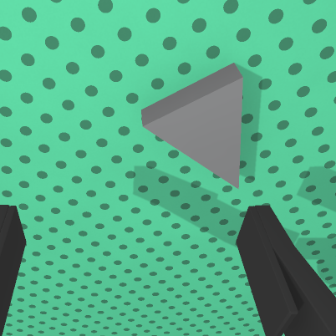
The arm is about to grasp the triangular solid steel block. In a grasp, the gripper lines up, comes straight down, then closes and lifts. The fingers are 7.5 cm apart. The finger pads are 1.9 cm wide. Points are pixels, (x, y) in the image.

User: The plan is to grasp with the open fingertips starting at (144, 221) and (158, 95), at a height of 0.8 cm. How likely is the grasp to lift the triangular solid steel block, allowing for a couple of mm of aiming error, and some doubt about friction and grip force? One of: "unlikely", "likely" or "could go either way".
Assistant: could go either way
